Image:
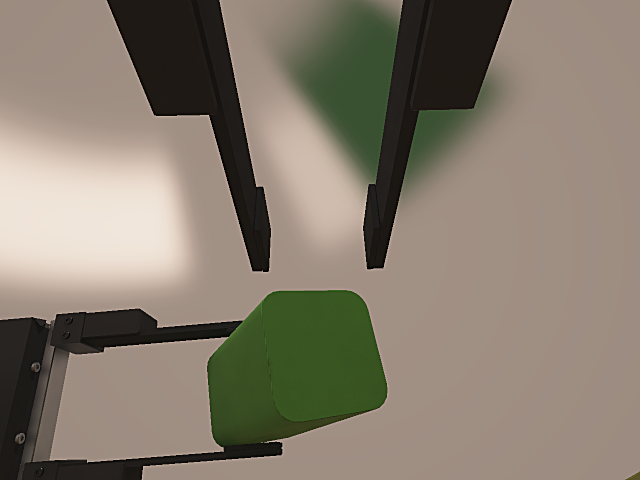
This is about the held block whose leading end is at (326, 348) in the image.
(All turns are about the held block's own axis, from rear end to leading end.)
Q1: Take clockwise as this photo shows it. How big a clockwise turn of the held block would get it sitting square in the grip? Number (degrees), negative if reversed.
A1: 6
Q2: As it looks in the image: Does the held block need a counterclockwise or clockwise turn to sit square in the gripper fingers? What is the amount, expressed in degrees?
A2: clockwise, 6 deg
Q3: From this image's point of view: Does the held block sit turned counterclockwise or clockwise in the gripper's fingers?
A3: counterclockwise
